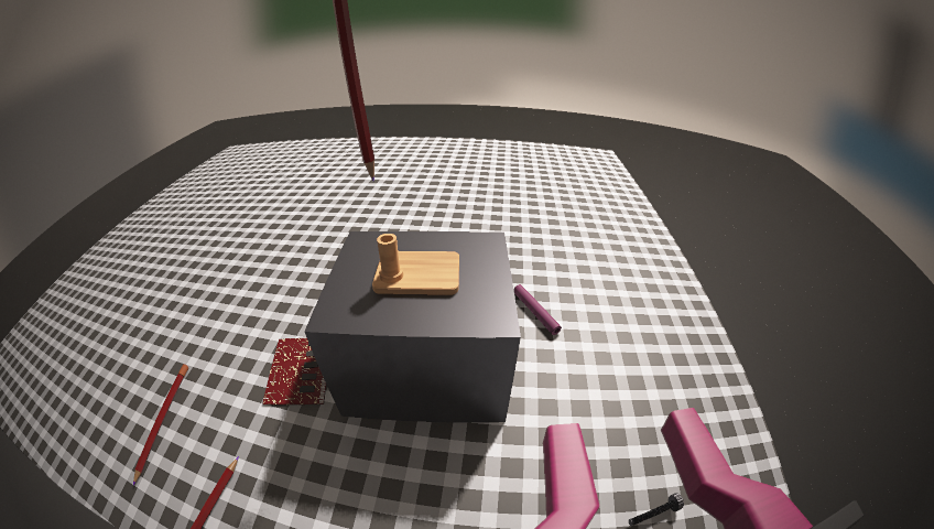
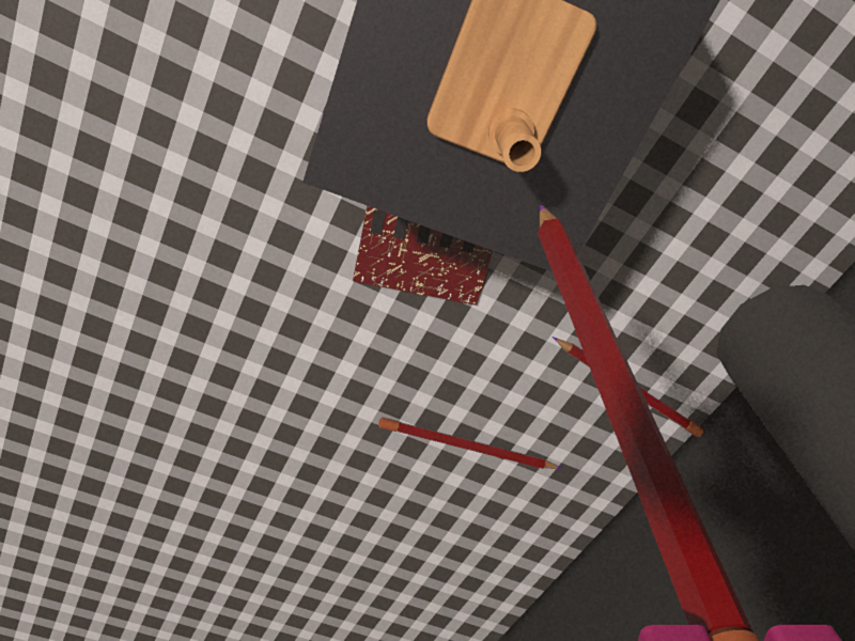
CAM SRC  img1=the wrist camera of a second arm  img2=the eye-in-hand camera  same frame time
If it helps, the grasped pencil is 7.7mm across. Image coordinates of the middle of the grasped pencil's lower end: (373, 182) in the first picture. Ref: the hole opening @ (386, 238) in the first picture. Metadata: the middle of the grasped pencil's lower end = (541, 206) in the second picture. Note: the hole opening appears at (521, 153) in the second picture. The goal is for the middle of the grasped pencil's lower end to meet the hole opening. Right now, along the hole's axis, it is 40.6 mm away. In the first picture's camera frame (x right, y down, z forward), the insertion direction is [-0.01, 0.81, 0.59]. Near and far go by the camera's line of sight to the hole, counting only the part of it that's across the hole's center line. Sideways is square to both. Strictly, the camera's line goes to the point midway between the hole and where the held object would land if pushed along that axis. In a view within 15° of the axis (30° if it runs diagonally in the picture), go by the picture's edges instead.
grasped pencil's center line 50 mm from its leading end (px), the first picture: (356, 101)
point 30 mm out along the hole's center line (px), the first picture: (381, 197)
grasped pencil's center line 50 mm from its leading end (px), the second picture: (583, 305)
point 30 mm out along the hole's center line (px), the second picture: (536, 181)
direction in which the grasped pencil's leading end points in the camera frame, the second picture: [-0.04, -0.59, 0.80]
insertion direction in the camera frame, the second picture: [-0.01, -0.51, 0.86]
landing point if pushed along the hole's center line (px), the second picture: (521, 164)
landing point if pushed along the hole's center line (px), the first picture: (380, 239)
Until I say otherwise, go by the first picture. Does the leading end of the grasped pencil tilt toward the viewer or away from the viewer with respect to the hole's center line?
away
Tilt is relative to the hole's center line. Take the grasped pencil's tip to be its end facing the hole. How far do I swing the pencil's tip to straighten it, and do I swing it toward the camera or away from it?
2.2°, toward the camera
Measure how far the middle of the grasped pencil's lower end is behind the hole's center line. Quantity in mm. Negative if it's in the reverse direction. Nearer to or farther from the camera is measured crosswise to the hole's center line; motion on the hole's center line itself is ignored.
0
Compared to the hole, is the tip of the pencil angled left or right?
Right.
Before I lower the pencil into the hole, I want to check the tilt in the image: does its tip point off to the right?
Yes
